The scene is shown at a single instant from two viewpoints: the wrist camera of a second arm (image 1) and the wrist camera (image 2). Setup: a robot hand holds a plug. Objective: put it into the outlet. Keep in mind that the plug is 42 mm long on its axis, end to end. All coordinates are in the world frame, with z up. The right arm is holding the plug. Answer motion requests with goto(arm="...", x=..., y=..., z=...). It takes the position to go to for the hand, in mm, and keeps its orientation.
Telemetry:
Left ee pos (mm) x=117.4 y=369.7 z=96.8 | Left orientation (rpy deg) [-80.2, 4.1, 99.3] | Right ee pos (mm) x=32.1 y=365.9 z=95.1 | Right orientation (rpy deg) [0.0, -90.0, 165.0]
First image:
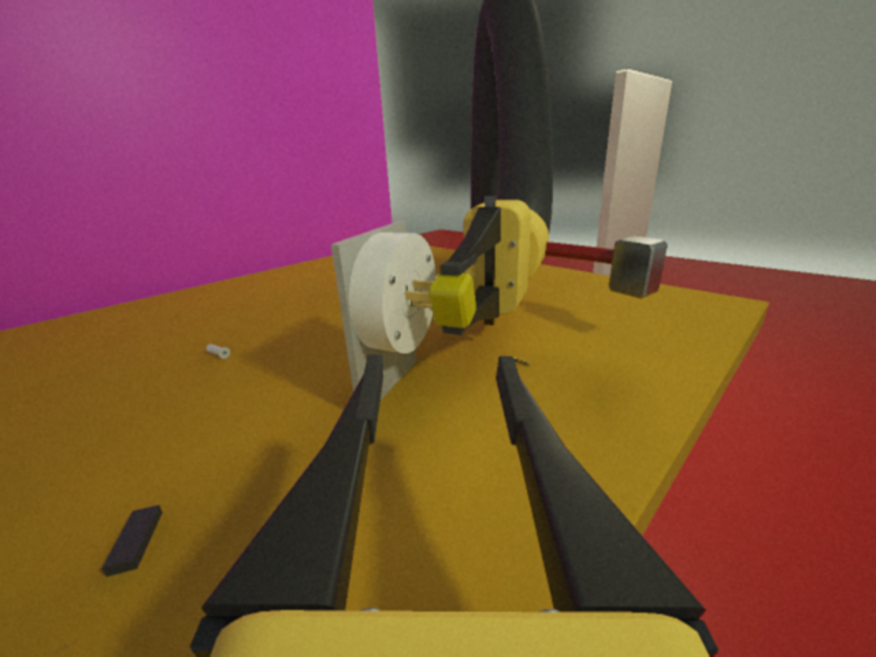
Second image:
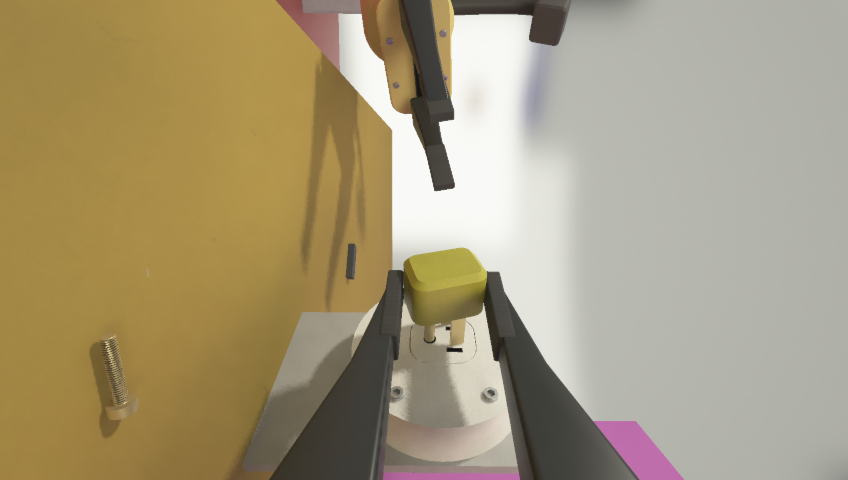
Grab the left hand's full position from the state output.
x=117.4 y=369.7 z=96.8
